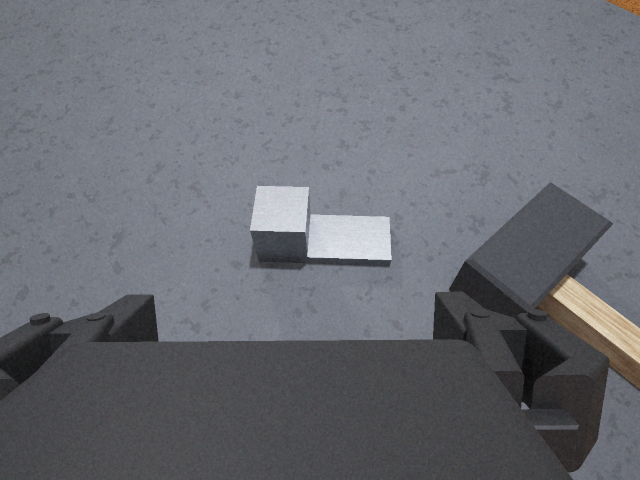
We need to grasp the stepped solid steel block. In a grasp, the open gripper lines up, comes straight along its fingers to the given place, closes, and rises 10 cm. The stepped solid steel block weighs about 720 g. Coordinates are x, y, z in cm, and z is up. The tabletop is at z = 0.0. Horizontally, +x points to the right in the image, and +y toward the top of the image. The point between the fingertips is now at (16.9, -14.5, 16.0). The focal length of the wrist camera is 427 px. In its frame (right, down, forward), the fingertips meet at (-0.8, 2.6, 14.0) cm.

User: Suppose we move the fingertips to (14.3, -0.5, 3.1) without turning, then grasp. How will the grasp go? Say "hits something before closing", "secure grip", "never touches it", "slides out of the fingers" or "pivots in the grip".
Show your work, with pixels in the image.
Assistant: Open fingertips: (218, 208) and (337, 207)
Their height above the table: 3.1 cm
Way in: clear.
The fingers overlap it by 2.9 cm from their tips.
Width at the pads: 3.9 cm
Once gripped, the pads press on it head-on.
Weight: about 720 g
Center of mass: (300, 229)
The pads can hold that.
Answer: secure grip

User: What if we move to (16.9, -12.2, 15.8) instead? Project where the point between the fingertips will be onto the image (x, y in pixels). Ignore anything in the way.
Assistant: (297, 260)

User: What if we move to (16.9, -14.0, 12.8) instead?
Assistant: (300, 338)

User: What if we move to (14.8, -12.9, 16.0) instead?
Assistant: (234, 277)

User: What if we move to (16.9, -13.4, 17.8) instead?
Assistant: (292, 265)
